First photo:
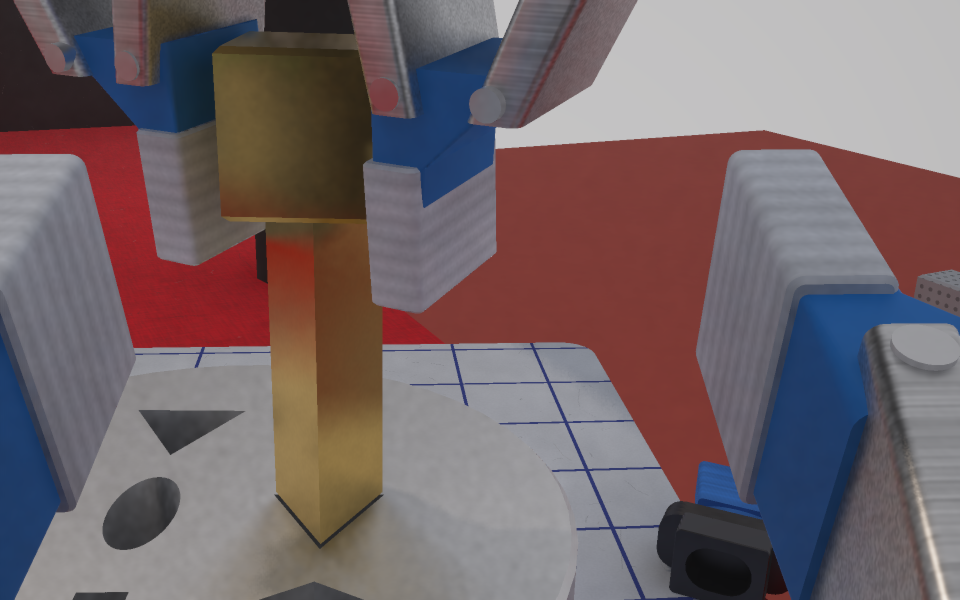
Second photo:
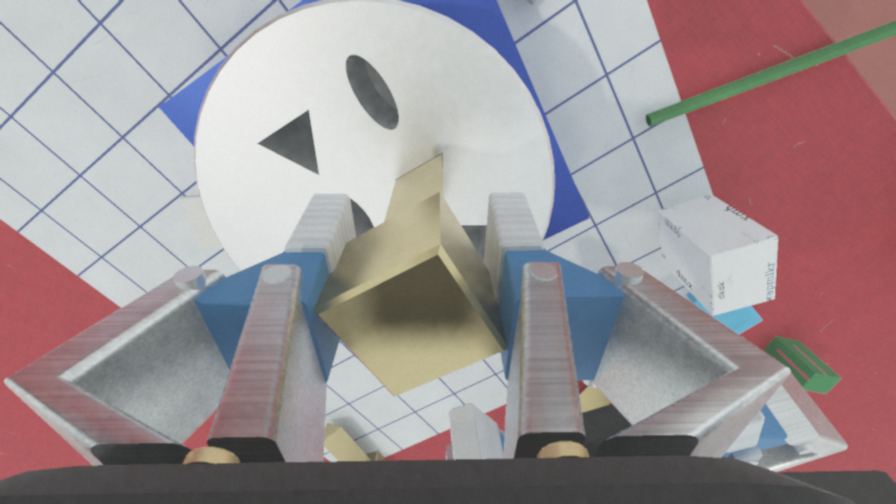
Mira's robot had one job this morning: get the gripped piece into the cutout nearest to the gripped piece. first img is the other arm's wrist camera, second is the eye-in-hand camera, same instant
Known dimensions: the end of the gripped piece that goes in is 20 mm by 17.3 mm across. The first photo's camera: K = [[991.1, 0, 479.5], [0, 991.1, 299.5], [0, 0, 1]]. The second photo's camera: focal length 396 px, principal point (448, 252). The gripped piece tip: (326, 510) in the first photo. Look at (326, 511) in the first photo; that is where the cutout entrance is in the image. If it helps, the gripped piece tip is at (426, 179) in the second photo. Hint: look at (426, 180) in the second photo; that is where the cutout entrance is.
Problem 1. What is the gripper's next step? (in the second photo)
It's lined up and straight, so slide it straight in.
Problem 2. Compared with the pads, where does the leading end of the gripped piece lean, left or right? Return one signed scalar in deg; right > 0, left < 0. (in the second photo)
0
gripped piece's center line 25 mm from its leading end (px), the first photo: (324, 386)
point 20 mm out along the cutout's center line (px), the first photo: (324, 413)
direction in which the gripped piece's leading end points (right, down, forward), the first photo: [-0.03, 0.94, 0.34]
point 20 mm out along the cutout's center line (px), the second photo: (425, 200)
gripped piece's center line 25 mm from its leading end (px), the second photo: (424, 206)
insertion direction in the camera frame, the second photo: [-0.02, -0.50, 0.87]
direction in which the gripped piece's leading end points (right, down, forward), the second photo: [-0.02, -0.50, 0.87]
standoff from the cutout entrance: 0.2 mm
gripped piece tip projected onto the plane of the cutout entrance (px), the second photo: (426, 179)
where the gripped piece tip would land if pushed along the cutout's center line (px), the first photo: (326, 511)
